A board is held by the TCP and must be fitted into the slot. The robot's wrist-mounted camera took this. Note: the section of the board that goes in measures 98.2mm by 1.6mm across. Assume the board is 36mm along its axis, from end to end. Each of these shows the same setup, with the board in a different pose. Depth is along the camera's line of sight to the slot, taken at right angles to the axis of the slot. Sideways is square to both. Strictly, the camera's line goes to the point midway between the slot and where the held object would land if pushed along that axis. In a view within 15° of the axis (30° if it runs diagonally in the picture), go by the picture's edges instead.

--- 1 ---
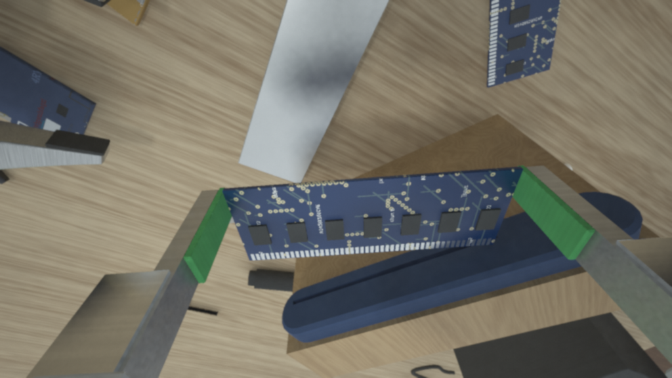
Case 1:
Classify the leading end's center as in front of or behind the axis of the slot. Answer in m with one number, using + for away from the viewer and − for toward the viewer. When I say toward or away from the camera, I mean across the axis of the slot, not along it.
-0.0035
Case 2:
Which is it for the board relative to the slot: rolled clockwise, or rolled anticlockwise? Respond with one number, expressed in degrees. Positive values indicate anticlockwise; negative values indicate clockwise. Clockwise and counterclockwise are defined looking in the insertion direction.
0
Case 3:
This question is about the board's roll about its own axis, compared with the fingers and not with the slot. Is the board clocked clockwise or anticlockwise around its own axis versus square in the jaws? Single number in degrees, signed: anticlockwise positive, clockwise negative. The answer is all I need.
0
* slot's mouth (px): (383, 272)

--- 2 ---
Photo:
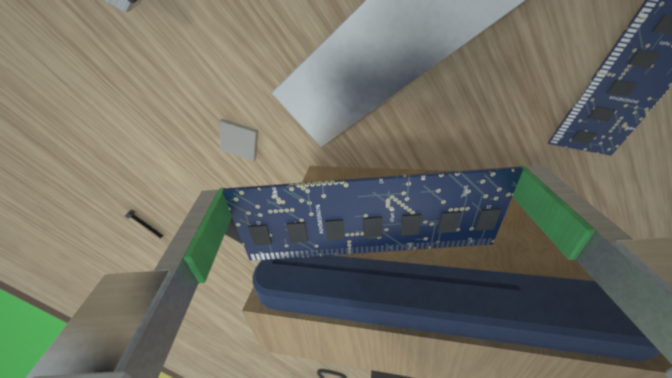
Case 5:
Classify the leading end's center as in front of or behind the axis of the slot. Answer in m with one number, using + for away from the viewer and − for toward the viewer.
0.0037
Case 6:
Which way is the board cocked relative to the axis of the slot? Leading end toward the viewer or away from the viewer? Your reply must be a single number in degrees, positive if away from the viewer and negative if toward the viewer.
0
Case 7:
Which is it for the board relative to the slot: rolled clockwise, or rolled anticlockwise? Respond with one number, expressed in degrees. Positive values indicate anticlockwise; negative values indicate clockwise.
12
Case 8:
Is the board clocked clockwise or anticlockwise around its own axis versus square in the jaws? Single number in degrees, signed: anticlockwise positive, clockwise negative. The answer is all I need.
0
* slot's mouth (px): (385, 273)

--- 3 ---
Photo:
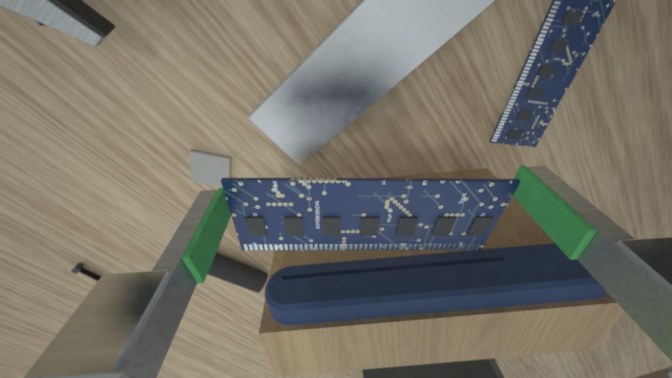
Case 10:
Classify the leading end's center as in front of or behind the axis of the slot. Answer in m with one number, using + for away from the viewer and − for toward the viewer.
-0.0042
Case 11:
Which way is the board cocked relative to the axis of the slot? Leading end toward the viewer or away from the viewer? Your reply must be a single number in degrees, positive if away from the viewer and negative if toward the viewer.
6
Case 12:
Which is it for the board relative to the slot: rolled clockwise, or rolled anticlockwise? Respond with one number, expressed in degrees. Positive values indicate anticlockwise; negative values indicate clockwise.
-2
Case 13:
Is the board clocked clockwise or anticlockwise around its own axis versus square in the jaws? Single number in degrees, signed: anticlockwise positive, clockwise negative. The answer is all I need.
0
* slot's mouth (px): (392, 268)

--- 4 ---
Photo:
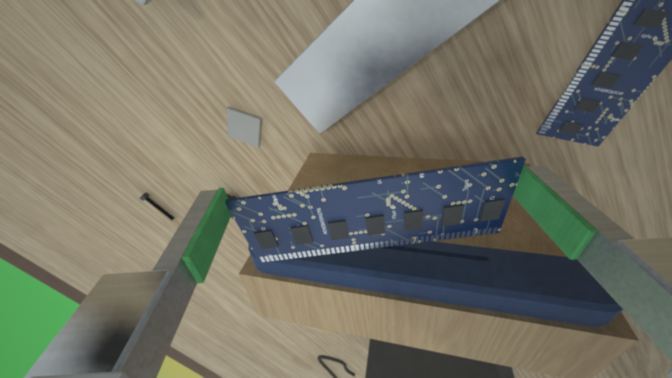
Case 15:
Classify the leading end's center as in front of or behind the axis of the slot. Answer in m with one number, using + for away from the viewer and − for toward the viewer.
-0.0075
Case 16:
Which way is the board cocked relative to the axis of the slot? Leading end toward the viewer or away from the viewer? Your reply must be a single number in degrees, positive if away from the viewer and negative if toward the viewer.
4
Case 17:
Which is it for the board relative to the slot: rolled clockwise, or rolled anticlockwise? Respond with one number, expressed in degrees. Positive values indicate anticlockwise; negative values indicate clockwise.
14
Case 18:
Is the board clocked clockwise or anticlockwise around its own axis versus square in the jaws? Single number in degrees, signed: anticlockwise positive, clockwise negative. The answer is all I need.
0
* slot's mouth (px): (368, 244)

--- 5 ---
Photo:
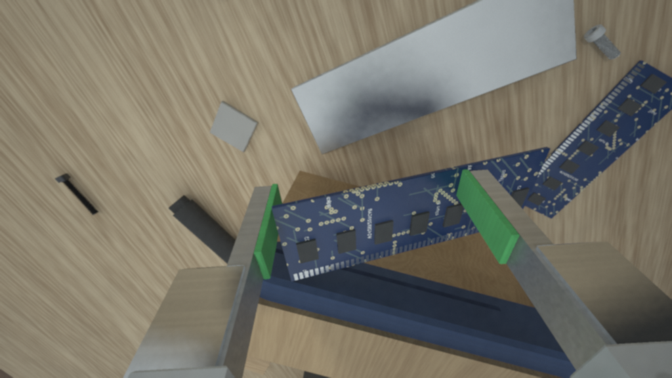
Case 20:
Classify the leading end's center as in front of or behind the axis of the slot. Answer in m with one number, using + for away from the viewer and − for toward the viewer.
0.0049
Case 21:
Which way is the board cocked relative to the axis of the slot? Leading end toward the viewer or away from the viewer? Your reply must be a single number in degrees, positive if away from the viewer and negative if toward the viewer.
14
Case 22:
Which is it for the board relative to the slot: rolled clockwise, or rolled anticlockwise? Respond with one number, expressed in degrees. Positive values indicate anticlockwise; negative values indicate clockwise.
22
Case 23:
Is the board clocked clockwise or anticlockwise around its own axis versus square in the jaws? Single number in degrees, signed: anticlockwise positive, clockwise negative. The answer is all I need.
13
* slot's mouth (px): (387, 279)

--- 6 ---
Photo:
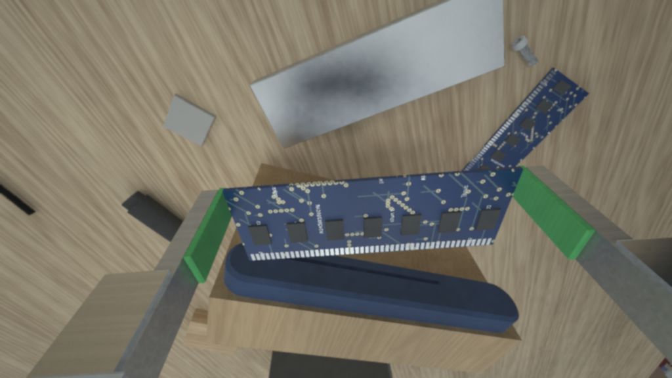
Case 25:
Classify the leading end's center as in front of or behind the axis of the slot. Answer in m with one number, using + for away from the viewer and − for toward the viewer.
-0.0099
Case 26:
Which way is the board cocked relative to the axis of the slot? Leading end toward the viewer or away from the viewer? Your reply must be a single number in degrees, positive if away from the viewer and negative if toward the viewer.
11
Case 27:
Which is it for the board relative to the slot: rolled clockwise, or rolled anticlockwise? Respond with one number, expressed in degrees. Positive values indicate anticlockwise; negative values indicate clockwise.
0
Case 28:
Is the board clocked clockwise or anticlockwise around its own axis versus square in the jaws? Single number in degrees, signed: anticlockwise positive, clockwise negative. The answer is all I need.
0
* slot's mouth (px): (349, 267)

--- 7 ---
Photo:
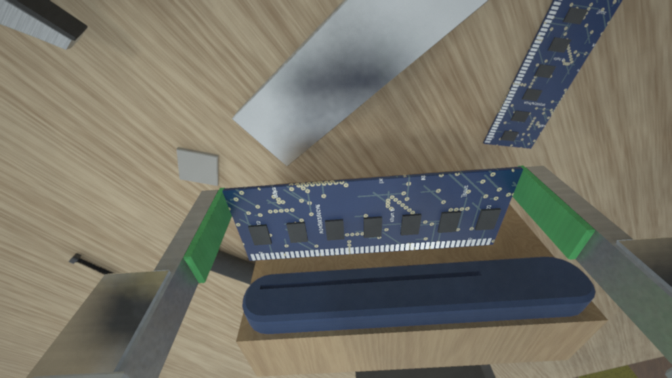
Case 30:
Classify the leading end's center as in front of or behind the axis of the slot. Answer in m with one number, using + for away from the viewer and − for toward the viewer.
0.0000
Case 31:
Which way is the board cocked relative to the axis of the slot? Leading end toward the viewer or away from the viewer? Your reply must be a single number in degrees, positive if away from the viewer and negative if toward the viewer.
0
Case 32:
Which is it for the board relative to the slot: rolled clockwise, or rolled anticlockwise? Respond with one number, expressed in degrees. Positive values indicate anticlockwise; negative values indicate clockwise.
0
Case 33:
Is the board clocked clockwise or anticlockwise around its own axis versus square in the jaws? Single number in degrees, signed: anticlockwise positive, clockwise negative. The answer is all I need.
0
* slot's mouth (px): (369, 280)

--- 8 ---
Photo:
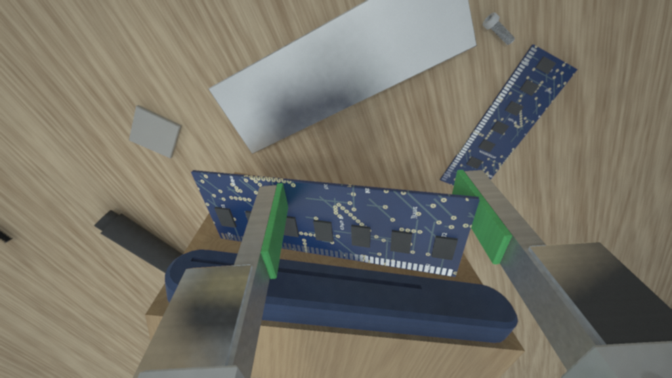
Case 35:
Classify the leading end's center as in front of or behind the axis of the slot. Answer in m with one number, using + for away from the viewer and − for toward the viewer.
0.0007
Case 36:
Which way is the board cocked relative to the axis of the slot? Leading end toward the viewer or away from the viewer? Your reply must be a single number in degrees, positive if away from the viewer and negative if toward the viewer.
9
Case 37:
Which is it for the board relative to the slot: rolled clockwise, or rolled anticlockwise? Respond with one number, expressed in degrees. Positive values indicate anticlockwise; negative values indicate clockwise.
-16
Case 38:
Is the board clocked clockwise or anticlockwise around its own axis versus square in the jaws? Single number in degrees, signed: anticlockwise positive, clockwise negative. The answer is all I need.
-16
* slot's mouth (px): (312, 273)
